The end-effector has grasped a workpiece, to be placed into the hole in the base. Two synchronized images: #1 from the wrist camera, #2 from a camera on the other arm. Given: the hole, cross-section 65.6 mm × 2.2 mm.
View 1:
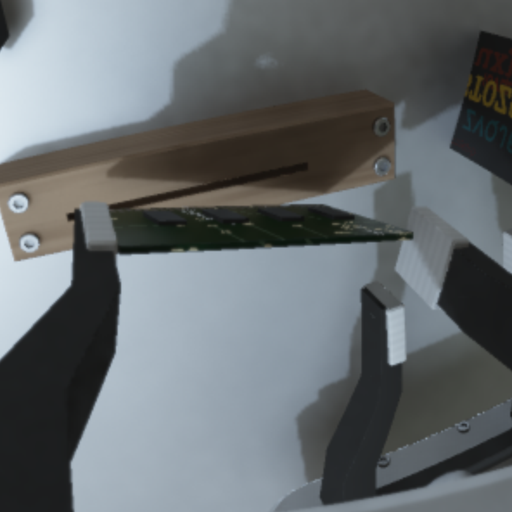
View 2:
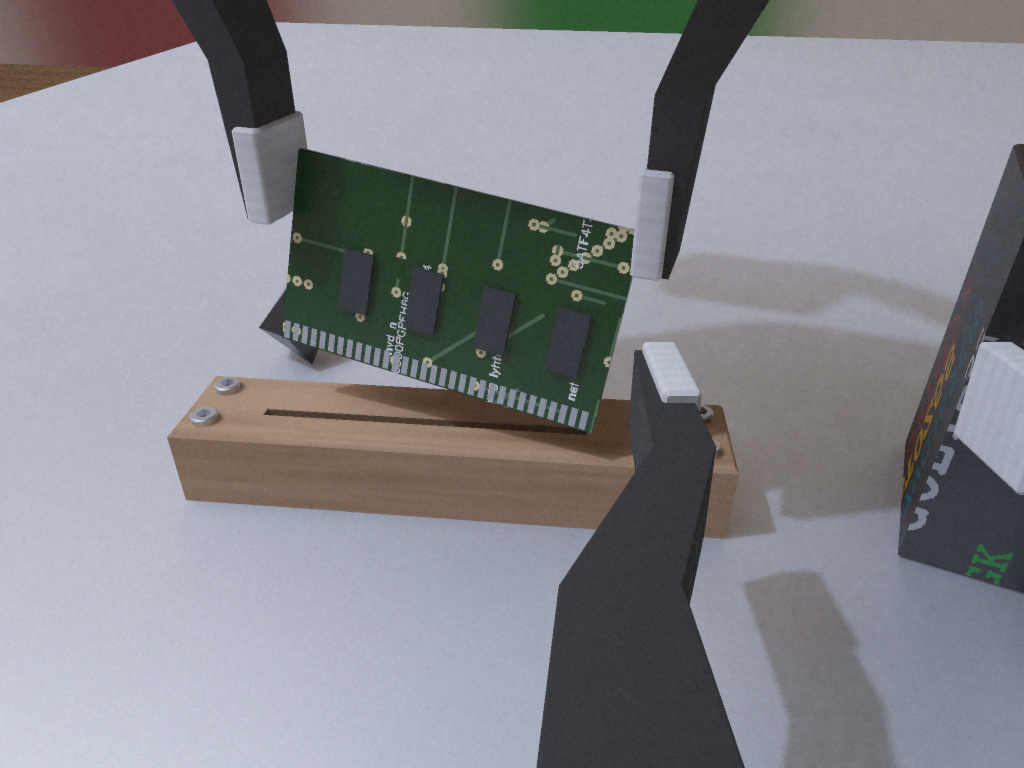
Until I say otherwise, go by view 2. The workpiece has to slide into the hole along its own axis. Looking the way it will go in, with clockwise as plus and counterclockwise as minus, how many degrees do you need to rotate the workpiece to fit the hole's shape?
-13°
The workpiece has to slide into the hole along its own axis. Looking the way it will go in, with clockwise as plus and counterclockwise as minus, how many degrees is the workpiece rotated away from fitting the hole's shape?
+13°
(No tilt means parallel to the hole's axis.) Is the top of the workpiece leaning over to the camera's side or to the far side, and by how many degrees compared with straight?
To the far side, 10 degrees.
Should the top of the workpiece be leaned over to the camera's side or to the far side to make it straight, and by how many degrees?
To the camera's side, 10 degrees.
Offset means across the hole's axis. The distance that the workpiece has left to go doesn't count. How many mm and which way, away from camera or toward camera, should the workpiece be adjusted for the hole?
1.7 mm away from the camera.
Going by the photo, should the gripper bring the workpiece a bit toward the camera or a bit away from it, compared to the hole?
A bit away from the camera, 1.7 mm.
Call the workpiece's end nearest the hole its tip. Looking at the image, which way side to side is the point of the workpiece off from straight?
Left
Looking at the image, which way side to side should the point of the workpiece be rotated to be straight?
Right
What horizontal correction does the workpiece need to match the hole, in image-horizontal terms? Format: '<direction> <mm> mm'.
left 1.9 mm
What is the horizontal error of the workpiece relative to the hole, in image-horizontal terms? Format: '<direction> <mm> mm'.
right 1.9 mm
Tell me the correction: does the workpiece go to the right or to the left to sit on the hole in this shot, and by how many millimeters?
To the left, 1.9 millimeters
